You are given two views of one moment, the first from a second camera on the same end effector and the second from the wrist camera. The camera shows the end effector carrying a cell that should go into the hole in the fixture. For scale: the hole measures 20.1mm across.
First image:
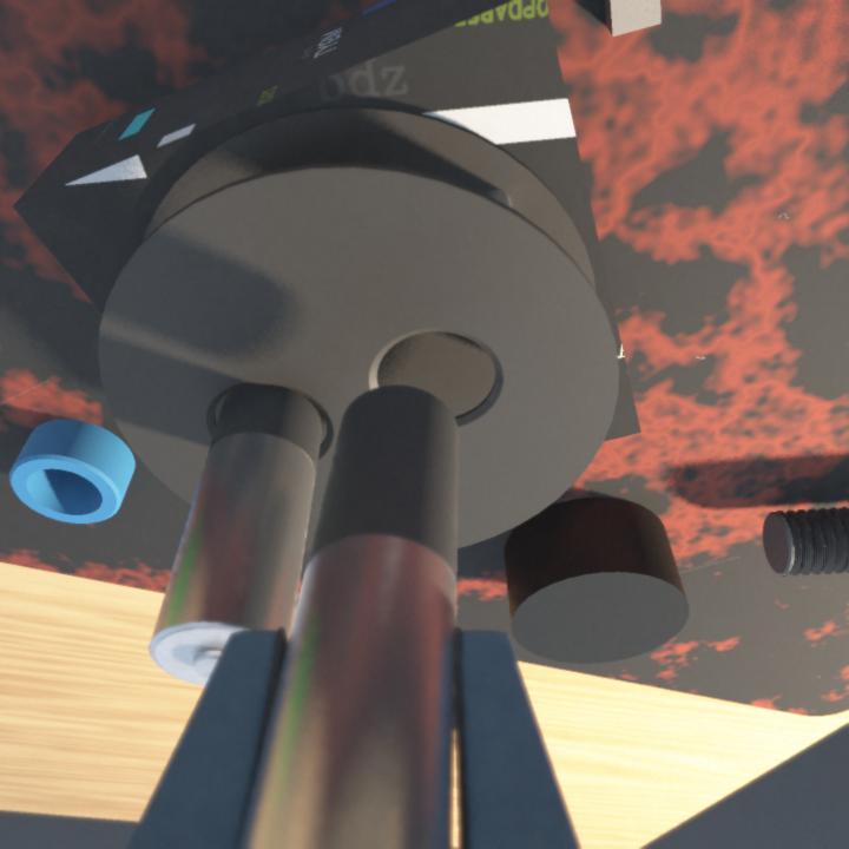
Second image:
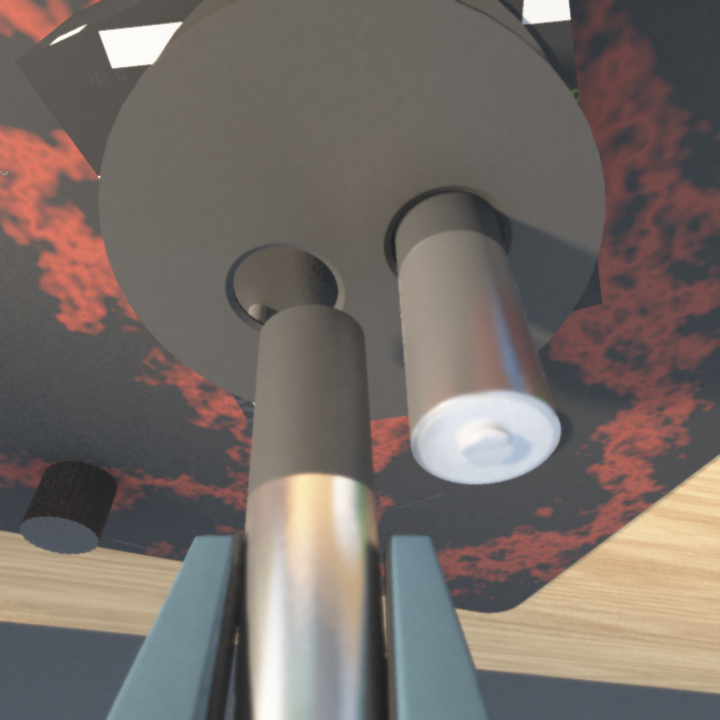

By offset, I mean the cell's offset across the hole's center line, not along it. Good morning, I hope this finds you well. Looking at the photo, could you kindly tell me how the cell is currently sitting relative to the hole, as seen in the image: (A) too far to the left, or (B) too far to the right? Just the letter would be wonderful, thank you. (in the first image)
A
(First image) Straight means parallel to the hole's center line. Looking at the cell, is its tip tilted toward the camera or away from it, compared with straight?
away
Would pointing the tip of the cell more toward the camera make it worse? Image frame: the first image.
No
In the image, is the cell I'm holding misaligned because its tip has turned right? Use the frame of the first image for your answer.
Yes
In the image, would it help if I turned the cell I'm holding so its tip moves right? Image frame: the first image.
No
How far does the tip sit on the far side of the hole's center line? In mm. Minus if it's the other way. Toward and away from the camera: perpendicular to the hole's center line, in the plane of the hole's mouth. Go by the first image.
-0.3
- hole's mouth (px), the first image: (436, 382)
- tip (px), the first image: (399, 432)
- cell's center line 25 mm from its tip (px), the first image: (384, 551)
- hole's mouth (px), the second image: (285, 293)
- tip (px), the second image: (312, 339)
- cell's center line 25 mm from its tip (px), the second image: (312, 466)
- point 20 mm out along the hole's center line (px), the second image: (274, 368)
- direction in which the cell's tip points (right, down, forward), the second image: [-0.05, -0.78, 0.62]
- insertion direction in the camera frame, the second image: [0.00, -0.70, 0.72]
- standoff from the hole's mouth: 12.4 mm
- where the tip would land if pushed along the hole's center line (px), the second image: (316, 295)
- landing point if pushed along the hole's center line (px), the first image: (401, 380)
